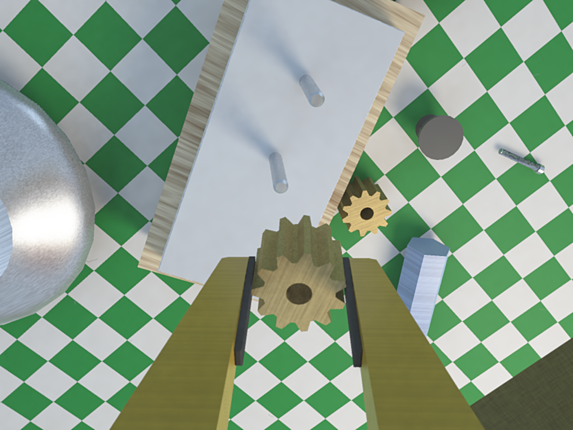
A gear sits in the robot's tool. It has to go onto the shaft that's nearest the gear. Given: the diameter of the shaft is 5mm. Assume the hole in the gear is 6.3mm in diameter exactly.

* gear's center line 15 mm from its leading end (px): (299, 283)
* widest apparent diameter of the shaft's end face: 10 px
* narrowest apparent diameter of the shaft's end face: 10 px
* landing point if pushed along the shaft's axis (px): (288, 200)
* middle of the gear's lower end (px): (299, 252)
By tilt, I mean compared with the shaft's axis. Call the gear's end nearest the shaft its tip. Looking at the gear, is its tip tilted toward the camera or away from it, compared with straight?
toward
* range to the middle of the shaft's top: 17.7 cm
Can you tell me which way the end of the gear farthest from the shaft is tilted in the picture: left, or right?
Left
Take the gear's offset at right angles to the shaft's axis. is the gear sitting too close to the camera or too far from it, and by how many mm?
too far from the camera, 4.9 mm
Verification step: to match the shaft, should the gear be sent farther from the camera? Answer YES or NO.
NO
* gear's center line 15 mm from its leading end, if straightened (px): (305, 281)
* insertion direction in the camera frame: [-0.08, -0.41, 0.91]
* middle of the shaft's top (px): (281, 187)
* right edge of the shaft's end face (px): (286, 186)
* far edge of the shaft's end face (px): (281, 192)
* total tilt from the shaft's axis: 6.6 deg
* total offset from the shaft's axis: 5.2 mm
